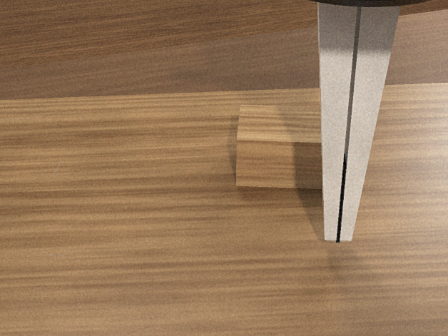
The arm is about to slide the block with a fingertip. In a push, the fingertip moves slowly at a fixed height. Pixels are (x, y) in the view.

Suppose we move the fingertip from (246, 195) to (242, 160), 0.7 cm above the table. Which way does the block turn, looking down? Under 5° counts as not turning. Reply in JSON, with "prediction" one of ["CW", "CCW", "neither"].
{"prediction": "CW"}
